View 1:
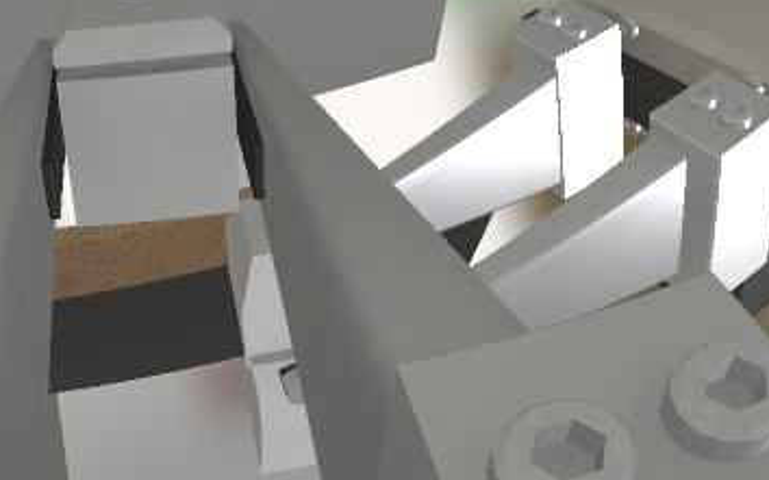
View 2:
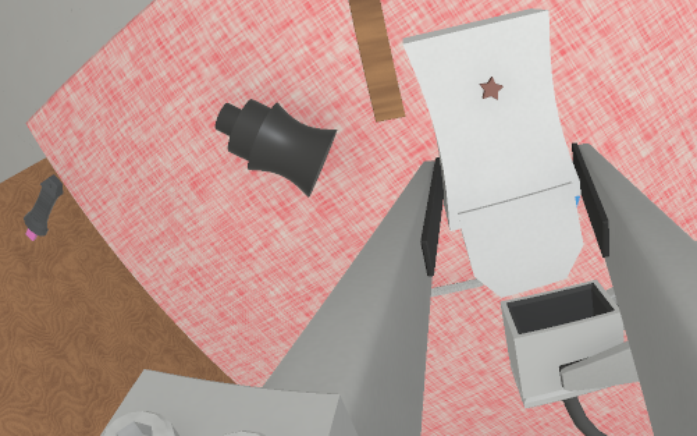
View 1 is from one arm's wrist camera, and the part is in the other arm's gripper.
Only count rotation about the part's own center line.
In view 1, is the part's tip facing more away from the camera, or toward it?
Toward

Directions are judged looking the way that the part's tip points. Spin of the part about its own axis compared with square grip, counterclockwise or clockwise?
Counterclockwise
